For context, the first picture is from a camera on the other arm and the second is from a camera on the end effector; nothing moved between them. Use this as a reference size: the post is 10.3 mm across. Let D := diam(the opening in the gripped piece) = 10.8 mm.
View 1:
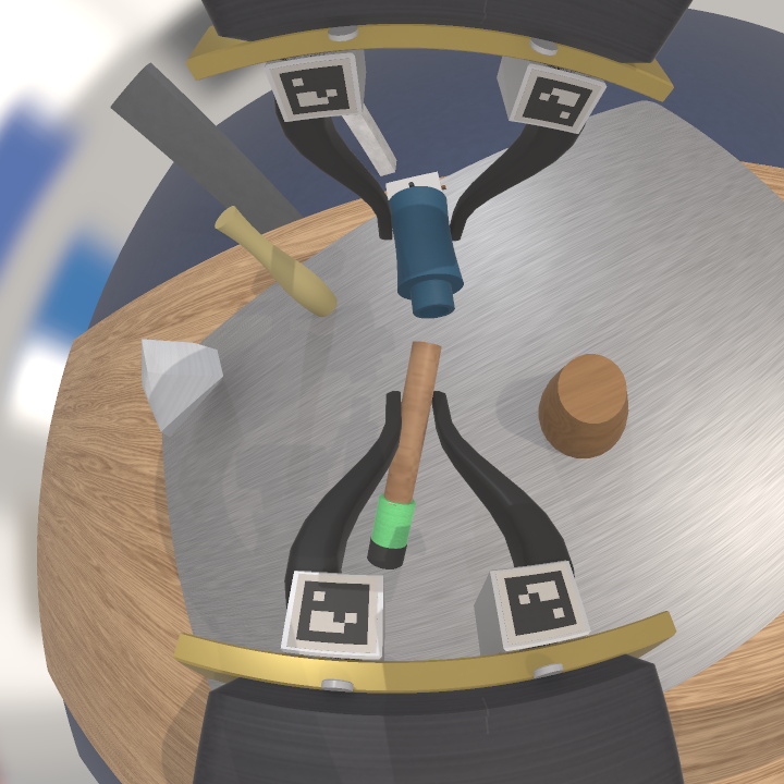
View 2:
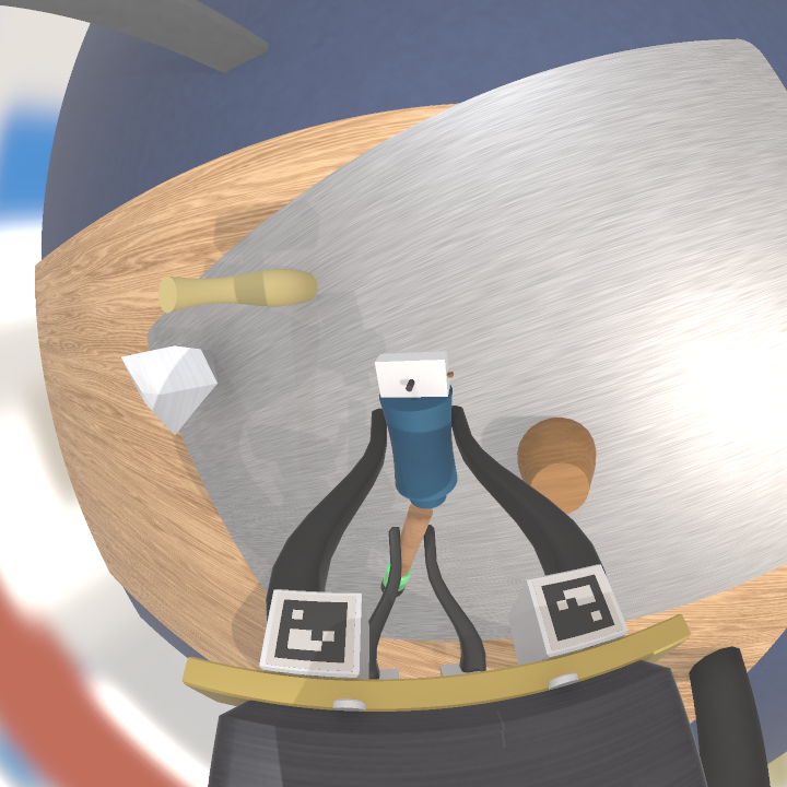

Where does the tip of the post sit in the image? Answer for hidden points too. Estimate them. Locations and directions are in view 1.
(427, 344)
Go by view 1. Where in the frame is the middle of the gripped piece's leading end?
(434, 311)
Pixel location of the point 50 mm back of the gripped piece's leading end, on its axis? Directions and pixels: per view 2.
(414, 382)
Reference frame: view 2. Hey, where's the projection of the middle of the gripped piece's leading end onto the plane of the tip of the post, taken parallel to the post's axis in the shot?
(422, 512)
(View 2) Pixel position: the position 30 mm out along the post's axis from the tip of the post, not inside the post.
(437, 462)
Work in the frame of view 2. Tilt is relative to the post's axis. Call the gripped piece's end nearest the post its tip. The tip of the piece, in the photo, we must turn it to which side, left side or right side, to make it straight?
left
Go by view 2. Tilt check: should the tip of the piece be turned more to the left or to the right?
left
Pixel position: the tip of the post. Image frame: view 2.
(420, 510)
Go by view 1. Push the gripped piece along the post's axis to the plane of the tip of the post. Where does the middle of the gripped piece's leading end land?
(428, 344)
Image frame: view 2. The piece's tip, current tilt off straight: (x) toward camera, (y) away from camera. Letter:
x
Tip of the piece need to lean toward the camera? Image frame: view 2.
No
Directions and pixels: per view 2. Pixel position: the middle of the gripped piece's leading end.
(428, 495)
